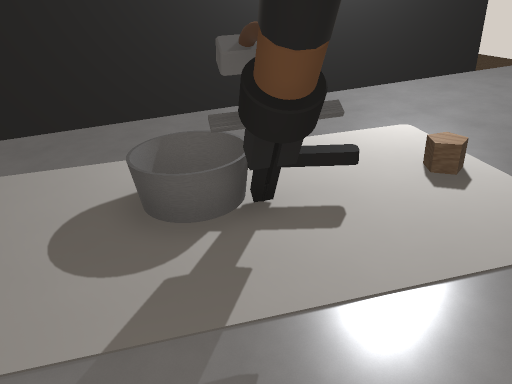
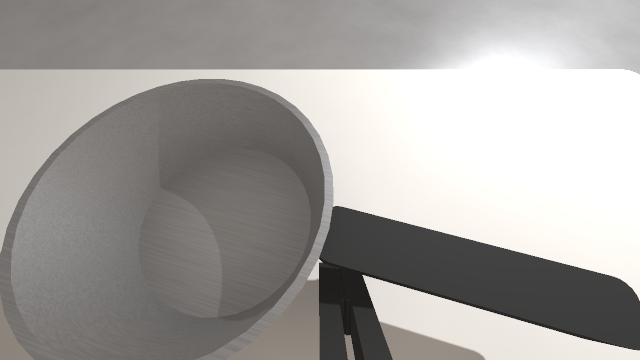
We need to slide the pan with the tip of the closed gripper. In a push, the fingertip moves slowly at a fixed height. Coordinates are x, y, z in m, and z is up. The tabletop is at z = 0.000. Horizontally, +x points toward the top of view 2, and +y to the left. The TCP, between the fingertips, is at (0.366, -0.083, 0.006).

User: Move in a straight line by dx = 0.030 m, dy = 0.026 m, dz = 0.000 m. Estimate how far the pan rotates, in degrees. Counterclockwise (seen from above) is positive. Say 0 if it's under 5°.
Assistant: 9

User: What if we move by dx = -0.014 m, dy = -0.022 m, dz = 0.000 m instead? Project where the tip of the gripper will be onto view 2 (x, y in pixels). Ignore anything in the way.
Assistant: (382, 304)

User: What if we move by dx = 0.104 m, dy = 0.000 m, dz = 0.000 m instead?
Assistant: (333, 121)

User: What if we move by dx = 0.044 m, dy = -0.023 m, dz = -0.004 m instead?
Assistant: (370, 199)
